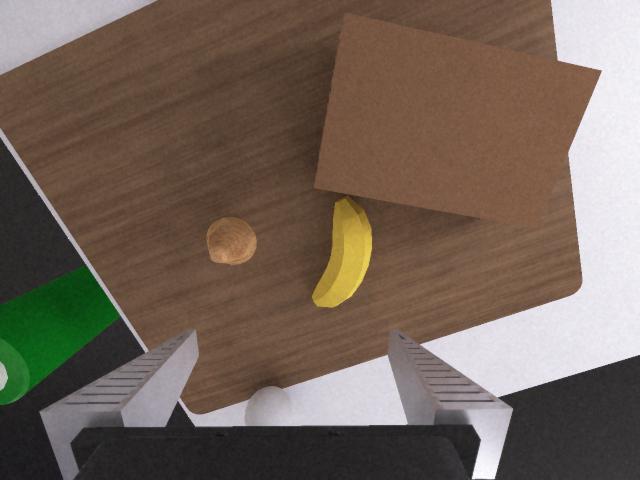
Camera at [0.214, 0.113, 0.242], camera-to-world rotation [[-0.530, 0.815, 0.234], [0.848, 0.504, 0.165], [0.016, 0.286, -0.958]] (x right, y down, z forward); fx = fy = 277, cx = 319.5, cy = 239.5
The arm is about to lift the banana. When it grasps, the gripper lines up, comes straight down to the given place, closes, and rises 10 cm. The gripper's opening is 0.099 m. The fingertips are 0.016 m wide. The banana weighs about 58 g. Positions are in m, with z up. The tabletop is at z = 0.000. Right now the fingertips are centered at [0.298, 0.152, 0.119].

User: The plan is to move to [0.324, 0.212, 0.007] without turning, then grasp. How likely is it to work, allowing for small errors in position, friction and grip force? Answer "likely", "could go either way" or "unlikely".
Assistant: unlikely
